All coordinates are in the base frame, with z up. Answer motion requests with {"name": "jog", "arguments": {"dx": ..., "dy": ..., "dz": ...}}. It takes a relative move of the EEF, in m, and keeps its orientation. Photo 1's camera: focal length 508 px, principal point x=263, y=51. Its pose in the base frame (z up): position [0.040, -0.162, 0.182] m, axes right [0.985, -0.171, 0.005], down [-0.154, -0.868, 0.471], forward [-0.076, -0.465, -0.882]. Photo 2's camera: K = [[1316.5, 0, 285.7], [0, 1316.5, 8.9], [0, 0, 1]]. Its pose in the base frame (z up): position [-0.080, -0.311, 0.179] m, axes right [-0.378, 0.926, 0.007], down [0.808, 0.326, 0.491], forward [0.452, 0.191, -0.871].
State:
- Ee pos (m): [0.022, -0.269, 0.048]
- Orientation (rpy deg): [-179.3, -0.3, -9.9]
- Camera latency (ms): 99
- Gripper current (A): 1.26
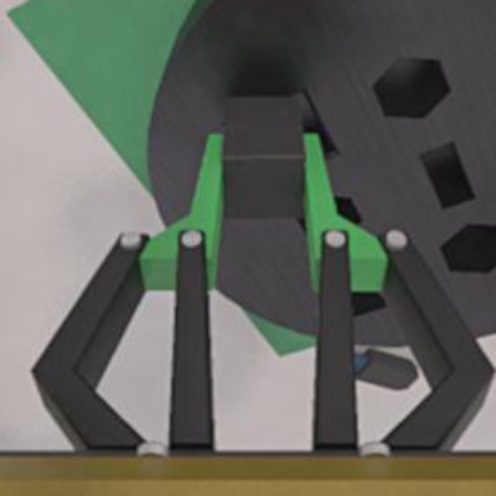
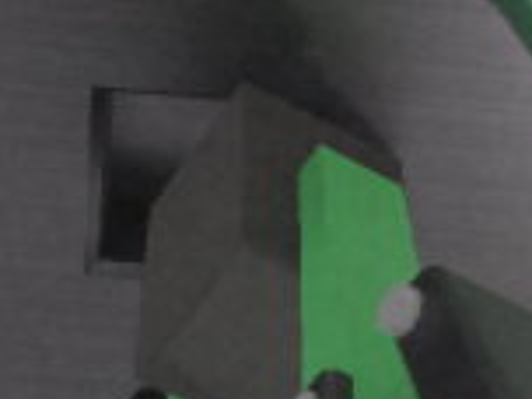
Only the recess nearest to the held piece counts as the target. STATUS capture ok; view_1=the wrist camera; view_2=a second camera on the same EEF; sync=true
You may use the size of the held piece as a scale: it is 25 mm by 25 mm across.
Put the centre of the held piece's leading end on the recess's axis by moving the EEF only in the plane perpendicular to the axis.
{"name": "jog", "arguments": {"dx": 0.006, "dy": -0.008, "dz": 0.000}}
